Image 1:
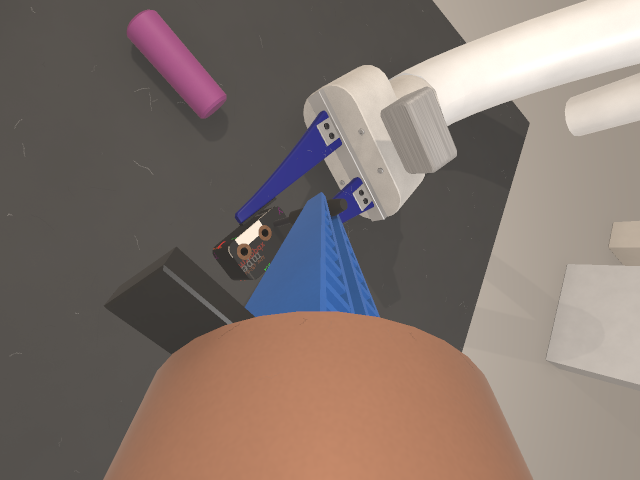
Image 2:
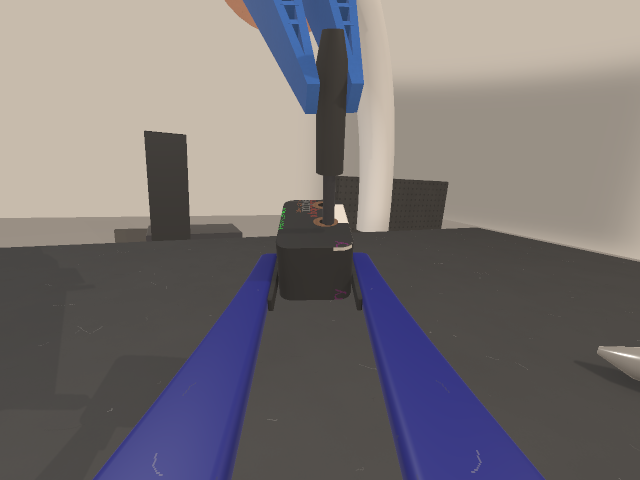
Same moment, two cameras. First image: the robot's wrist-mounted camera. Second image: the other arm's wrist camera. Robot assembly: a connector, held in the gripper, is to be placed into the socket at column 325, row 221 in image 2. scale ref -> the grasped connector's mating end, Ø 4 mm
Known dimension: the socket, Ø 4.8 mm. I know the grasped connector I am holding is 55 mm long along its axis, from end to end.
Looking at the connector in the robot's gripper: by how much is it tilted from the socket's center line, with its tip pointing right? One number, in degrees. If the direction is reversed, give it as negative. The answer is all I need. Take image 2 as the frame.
-1
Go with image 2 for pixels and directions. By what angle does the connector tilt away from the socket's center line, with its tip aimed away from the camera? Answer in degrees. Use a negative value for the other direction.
+2
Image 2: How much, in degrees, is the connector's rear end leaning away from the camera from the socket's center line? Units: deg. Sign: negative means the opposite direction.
-2
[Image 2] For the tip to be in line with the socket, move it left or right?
left
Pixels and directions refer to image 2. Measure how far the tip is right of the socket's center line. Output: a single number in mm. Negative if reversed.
+1.0
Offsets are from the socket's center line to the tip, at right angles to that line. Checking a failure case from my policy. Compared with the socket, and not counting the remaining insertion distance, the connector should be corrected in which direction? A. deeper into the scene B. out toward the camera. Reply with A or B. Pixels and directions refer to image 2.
A
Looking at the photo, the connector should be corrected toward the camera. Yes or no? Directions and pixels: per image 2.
No
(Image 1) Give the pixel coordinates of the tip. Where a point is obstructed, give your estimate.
(275, 224)
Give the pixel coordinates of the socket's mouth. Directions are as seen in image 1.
(265, 232)
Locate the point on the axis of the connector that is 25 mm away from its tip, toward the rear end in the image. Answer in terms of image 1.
(303, 216)
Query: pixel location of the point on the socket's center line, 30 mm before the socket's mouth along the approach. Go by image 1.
(297, 225)
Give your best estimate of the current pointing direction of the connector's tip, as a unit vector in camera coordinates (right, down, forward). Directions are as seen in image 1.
[-0.70, 0.14, 0.70]
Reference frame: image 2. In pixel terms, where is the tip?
(328, 223)
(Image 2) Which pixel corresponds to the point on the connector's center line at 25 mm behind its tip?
(330, 149)
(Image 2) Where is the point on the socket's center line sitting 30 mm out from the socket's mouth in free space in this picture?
(326, 136)
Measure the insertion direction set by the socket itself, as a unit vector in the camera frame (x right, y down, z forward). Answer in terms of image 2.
[0.01, 0.89, 0.46]
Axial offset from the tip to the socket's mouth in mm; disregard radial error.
2.5 mm
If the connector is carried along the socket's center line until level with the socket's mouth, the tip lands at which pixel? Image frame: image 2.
(328, 230)
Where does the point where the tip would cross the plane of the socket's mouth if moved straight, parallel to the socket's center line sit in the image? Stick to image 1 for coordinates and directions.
(272, 224)
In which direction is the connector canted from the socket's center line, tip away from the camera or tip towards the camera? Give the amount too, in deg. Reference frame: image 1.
2° towards
